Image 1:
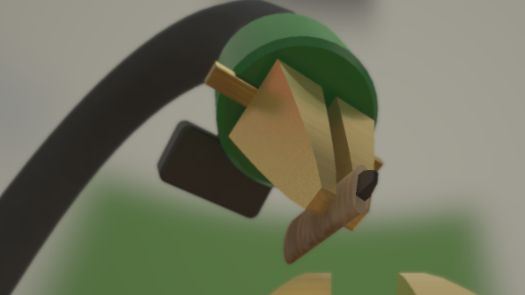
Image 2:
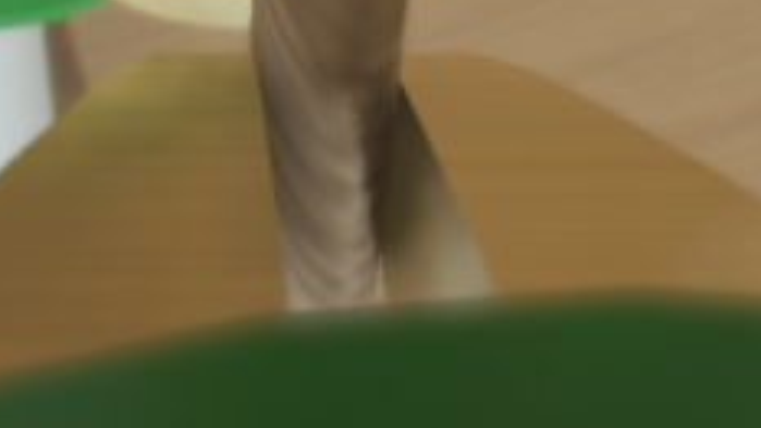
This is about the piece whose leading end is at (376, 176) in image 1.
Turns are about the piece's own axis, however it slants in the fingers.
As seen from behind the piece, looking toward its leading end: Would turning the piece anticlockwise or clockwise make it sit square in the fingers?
Clockwise

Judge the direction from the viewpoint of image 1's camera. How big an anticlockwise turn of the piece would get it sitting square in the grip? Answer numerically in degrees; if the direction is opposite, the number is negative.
9

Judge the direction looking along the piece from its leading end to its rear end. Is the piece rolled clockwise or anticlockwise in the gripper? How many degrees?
Clockwise, 9°

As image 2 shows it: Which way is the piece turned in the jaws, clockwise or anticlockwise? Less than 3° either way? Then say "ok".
Anticlockwise
